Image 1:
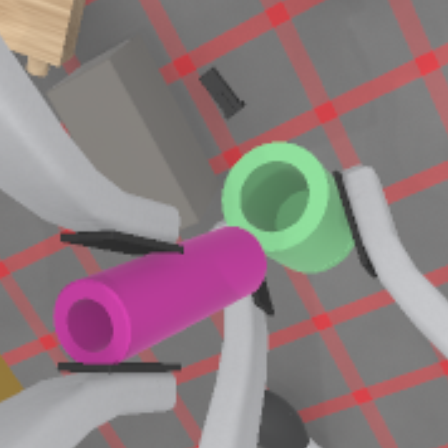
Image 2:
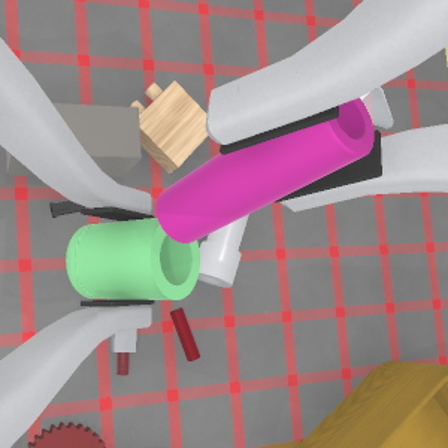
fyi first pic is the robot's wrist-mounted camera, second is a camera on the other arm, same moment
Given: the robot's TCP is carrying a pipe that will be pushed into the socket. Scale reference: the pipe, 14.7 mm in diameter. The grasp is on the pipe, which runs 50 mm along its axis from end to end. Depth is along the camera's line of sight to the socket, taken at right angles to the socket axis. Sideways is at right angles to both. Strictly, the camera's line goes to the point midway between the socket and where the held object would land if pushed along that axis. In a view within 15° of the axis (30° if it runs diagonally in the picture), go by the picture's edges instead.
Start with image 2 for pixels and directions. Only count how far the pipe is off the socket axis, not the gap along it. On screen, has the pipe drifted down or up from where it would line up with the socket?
Up
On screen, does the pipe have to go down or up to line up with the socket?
Down
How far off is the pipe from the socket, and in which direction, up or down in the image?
11.1 mm up
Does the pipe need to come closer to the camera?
No.
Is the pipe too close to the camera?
Yes.
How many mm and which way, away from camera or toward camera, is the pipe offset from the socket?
11.9 mm toward the camera.
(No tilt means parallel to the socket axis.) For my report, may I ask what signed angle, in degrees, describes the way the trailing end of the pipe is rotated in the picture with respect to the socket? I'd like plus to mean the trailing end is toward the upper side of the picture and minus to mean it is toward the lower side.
+16°
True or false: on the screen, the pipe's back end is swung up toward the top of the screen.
True
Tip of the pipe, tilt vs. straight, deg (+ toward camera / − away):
-15°
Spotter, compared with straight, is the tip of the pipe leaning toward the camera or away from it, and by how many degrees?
Away from the camera, 15°
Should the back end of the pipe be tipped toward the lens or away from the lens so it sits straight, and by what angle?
Away from the lens, 15°
